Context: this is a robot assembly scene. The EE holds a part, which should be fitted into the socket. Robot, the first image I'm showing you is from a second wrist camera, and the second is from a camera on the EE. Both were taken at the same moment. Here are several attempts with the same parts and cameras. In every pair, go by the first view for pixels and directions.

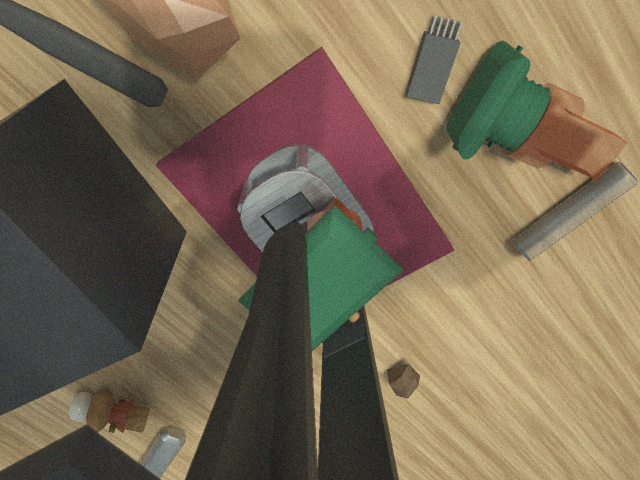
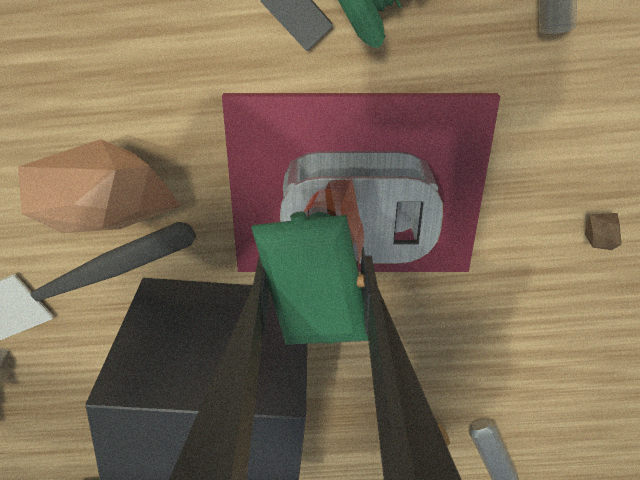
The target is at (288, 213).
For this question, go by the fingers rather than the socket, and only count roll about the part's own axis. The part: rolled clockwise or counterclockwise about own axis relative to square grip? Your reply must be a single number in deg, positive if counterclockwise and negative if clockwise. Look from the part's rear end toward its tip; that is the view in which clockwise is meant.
12
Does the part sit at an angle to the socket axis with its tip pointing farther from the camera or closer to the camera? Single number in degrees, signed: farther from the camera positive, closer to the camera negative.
11
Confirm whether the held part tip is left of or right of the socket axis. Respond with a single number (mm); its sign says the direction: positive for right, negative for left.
16.0
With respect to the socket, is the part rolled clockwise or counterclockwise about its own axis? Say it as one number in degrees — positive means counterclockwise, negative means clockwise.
13
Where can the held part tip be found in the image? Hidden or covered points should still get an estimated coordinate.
(328, 220)

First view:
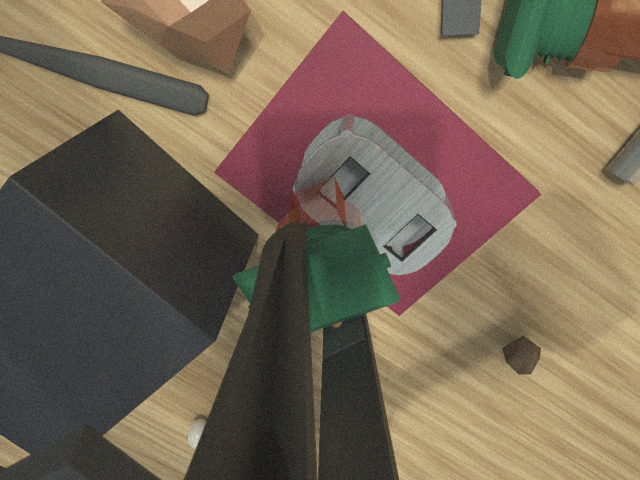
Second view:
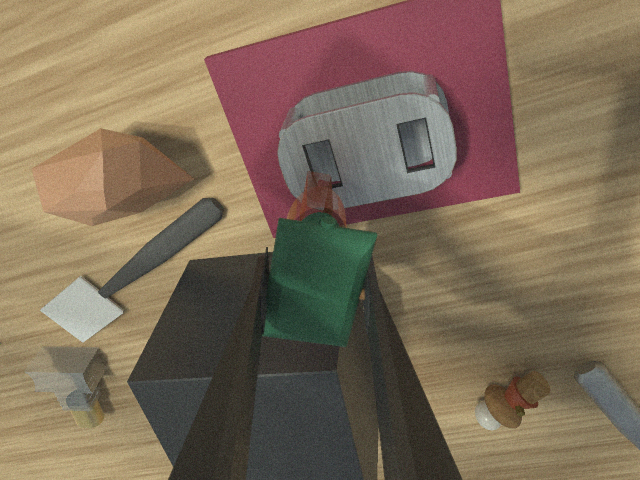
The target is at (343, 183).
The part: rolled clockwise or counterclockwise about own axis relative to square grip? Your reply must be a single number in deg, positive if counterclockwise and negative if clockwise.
-10
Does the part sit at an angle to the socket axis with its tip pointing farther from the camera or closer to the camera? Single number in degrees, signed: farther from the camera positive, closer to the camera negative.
-3
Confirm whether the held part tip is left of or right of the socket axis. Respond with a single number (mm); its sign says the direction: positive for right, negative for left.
-9.1
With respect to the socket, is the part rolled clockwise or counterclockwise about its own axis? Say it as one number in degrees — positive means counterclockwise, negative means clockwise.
-26
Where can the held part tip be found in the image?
(317, 194)

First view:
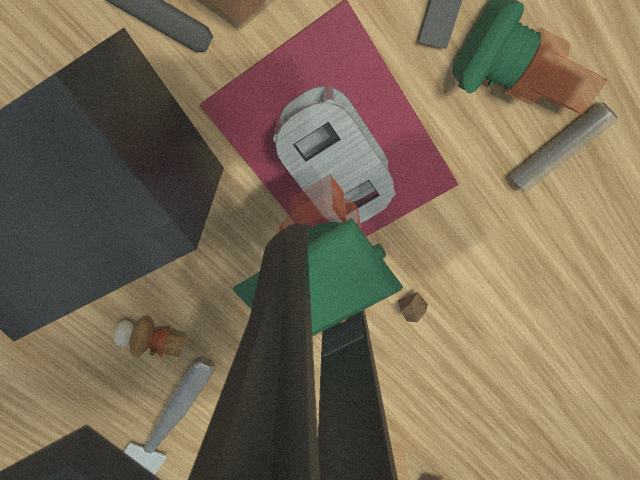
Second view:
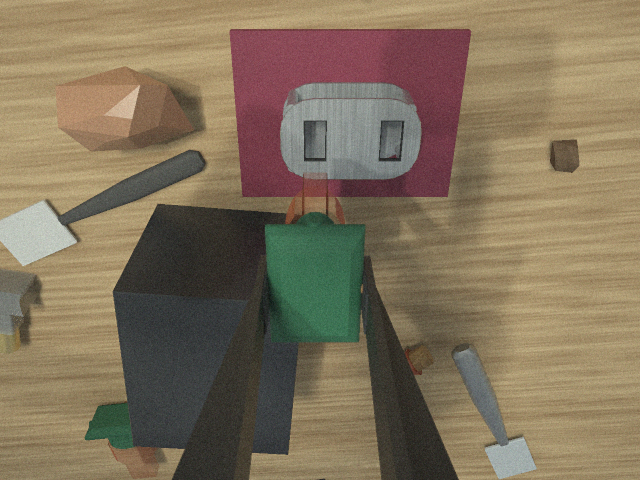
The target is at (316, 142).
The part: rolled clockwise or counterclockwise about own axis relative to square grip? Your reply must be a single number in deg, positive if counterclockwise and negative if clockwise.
0
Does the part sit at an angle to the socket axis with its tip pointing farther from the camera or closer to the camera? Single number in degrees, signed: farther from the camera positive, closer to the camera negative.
0
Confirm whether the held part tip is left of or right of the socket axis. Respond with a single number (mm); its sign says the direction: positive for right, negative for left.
0.0
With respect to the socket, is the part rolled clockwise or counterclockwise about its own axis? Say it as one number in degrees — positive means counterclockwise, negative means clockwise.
0
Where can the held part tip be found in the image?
(317, 194)

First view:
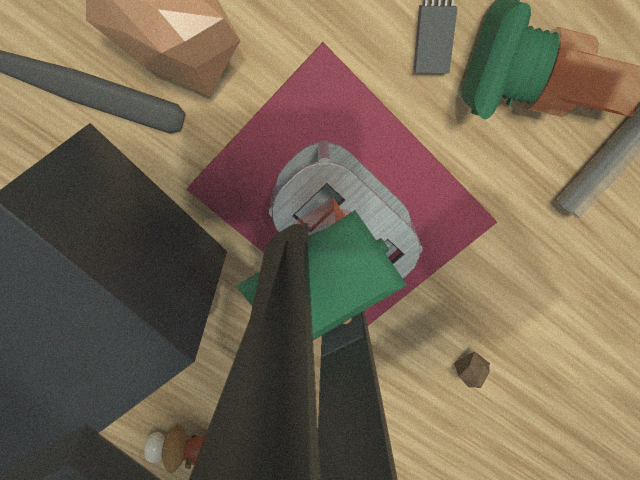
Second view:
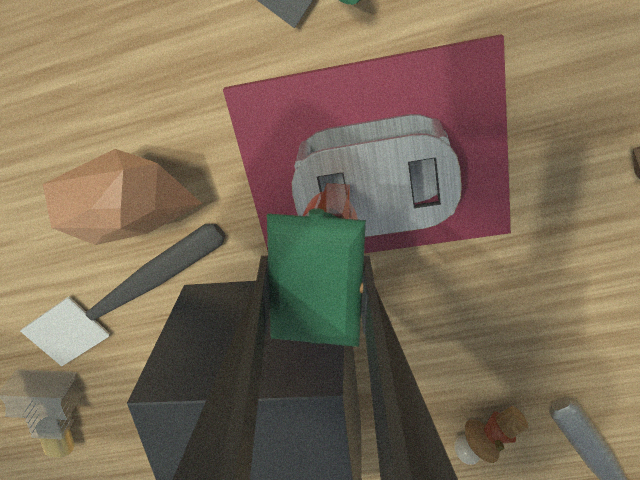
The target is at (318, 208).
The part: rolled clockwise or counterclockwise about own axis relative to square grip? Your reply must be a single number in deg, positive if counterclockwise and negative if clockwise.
0
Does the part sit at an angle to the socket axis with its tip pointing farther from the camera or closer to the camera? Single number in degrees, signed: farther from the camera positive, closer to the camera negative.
6
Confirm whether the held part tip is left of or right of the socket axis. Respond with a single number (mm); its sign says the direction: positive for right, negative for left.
0.3
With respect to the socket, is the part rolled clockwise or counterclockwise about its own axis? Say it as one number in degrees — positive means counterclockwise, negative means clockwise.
-11
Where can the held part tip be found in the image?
(319, 217)

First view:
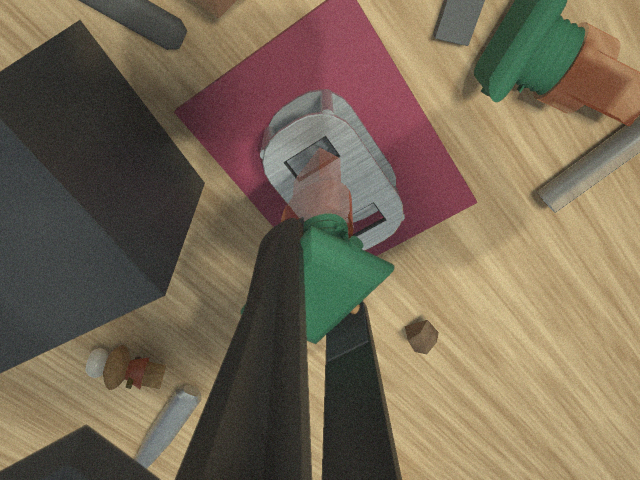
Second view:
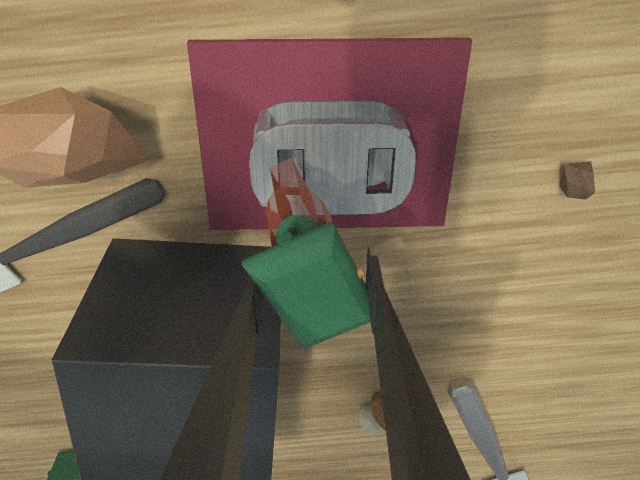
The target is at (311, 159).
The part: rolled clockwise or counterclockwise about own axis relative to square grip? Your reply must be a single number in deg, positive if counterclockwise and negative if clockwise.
23
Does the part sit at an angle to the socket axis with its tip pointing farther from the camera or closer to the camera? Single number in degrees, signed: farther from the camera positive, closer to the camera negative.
-9
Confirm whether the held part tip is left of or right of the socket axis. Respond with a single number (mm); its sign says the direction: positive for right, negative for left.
1.8
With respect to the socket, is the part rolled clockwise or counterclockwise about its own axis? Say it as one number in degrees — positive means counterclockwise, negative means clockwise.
24
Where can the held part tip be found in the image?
(316, 169)
